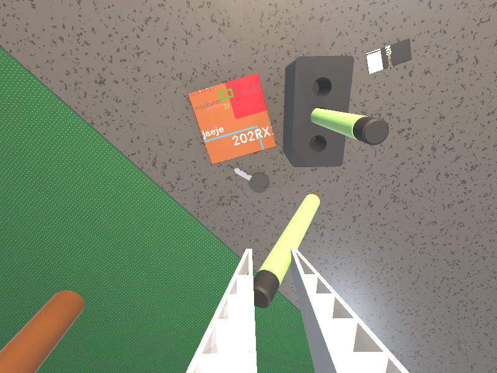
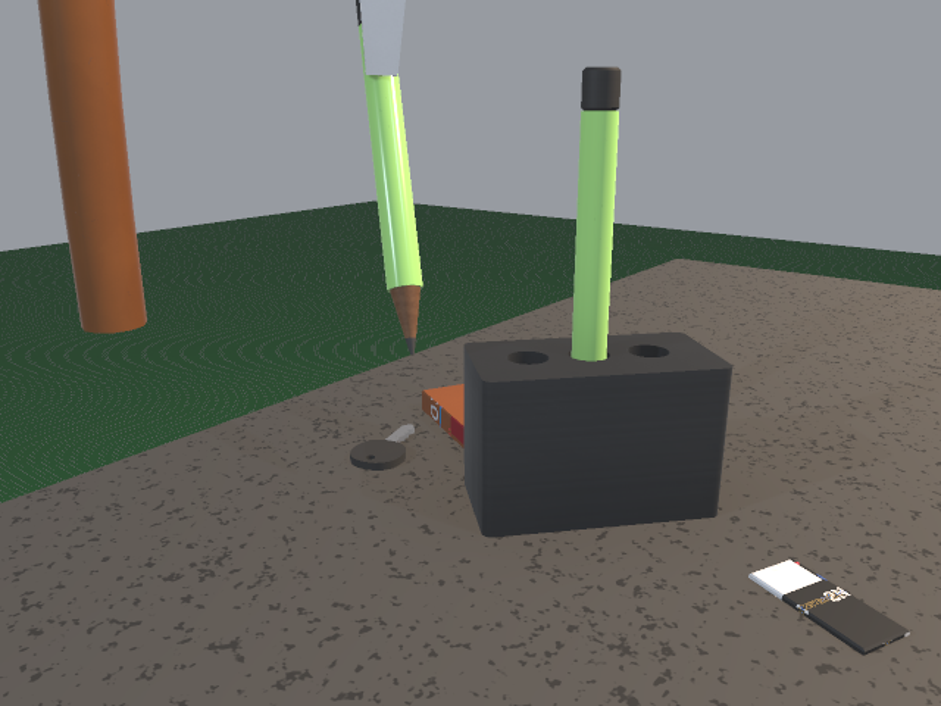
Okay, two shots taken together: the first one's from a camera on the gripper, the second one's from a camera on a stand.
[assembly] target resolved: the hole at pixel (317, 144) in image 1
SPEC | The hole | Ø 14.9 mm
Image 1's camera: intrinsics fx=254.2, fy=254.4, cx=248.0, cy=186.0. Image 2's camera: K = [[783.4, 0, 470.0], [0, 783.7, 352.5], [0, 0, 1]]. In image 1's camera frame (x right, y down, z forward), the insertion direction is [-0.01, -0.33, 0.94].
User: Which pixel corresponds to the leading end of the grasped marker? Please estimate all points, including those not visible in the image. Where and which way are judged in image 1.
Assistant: (317, 190)
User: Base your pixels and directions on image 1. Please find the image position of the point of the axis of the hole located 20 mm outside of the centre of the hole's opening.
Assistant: (324, 148)
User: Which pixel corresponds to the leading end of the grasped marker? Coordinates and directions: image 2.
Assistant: (412, 354)
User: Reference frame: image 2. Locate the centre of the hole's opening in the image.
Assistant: (527, 357)
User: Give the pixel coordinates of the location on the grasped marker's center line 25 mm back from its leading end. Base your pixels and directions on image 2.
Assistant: (404, 282)
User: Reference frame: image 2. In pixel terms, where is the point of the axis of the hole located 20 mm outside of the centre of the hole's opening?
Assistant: (529, 302)
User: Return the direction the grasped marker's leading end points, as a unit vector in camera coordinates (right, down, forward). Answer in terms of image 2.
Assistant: [0.12, 0.98, -0.13]
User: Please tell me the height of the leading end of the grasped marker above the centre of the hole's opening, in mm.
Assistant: 4.0
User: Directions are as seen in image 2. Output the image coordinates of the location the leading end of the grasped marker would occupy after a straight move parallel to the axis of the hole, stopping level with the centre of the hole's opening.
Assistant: (412, 365)
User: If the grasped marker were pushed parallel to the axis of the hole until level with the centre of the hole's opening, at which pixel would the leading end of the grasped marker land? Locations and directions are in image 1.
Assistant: (316, 189)
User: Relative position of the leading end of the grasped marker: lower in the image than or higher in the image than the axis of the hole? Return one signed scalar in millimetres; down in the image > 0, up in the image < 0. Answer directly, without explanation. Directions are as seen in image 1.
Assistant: 40.6
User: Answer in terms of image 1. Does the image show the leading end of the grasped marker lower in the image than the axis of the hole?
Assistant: Yes
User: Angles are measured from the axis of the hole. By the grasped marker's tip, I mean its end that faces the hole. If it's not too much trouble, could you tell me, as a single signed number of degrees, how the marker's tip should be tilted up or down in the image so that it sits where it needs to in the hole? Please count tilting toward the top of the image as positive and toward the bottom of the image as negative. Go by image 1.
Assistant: -3.1°
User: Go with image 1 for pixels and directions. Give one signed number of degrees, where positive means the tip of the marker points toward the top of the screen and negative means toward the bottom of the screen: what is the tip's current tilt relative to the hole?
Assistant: 3.1
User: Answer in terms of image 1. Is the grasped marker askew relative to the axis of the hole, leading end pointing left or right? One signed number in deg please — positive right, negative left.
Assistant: 26.0
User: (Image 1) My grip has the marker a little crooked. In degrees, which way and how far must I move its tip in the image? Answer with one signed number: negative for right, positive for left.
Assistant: 26.0°
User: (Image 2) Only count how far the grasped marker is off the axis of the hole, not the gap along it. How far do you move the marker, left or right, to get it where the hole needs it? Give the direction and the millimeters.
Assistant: 39.7 mm right
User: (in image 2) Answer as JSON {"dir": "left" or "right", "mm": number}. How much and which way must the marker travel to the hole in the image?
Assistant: {"dir": "right", "mm": 39.7}
